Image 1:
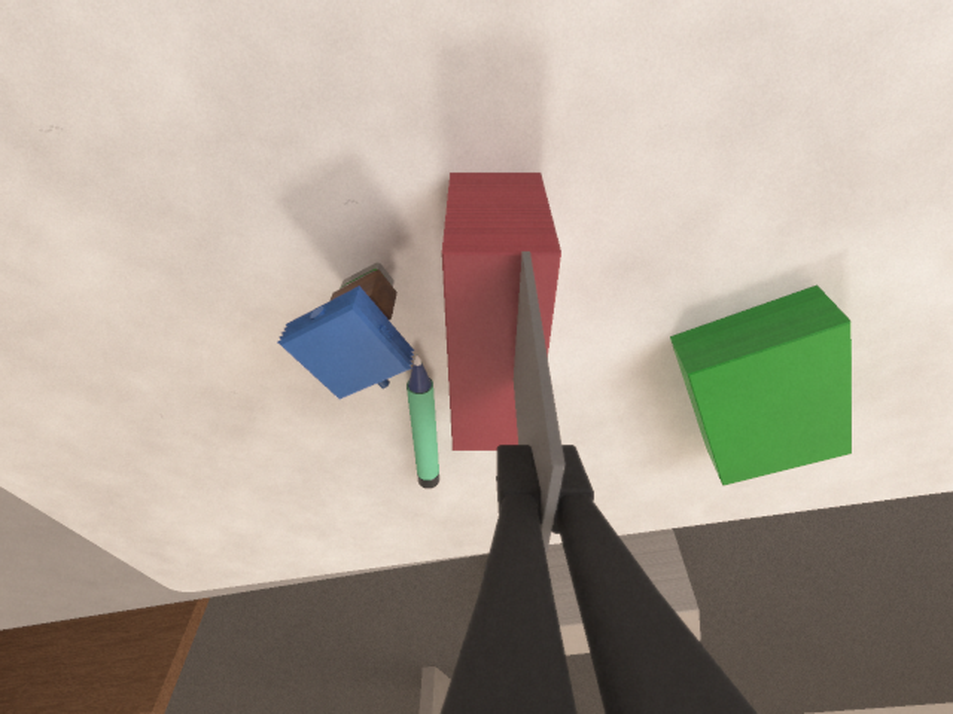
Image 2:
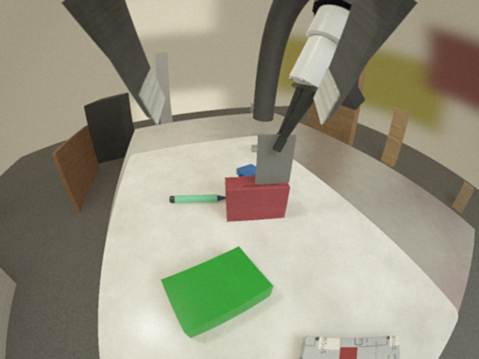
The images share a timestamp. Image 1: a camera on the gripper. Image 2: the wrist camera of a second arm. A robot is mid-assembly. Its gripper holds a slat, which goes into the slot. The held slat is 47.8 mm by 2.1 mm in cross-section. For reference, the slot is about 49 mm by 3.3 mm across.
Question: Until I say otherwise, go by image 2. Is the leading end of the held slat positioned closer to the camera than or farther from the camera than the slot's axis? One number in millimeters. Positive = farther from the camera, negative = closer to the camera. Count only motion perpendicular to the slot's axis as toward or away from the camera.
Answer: 6.6

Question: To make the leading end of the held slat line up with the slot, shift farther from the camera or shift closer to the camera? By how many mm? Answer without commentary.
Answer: 6.6 mm closer
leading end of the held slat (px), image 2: (272, 183)
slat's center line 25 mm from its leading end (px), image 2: (274, 167)
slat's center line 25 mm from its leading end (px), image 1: (527, 380)
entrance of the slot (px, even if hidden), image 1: (525, 359)
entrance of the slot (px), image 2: (261, 185)
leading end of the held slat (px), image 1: (520, 322)

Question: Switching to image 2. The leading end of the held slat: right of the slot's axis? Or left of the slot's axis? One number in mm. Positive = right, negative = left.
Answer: 14.2
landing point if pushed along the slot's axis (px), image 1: (520, 321)
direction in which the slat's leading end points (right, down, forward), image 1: [0.00, -0.67, 0.75]
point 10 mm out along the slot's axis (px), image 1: (528, 381)
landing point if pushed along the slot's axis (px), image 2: (272, 183)

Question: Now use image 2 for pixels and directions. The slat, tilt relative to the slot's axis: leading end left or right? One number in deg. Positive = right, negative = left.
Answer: 0
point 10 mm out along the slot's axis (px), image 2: (262, 178)
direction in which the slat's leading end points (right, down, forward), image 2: [-0.01, 0.85, 0.52]

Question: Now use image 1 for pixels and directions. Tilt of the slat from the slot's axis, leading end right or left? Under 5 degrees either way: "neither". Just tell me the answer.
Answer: neither
